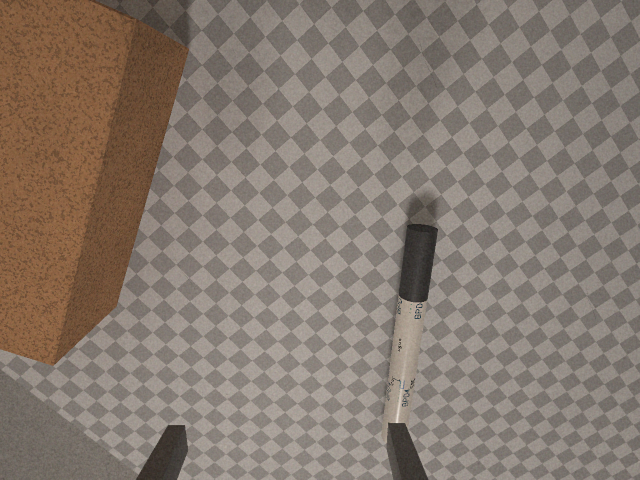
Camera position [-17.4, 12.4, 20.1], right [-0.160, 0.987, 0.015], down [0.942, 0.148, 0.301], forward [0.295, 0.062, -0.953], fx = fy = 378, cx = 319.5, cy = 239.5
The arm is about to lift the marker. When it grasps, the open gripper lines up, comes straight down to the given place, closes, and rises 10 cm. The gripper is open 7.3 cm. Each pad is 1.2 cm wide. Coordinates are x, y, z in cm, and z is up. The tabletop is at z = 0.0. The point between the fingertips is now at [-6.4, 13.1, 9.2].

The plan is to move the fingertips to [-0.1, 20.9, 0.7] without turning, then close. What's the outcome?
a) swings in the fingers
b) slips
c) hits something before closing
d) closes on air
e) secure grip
e

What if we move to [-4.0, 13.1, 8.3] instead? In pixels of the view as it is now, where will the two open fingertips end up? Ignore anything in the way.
[190, 467] and [371, 465]

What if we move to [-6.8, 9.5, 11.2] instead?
[44, 466] and [286, 464]
